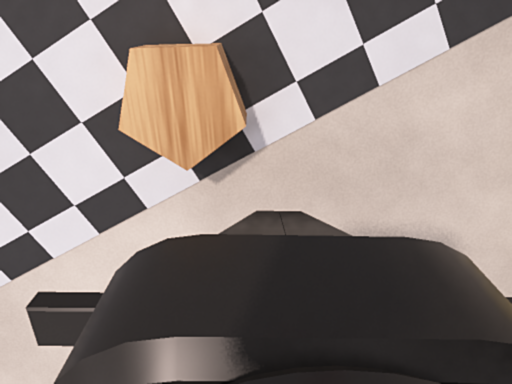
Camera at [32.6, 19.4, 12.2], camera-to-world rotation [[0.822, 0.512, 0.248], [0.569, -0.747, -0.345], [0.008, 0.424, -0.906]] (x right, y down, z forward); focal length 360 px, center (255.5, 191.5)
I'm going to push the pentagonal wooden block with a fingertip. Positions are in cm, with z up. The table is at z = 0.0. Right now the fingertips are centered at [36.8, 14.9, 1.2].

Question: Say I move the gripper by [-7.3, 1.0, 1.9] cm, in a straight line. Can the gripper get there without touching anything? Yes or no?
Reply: Yes

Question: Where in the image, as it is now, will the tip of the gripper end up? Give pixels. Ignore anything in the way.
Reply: [62, 76]

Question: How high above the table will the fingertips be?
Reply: 3.1 cm
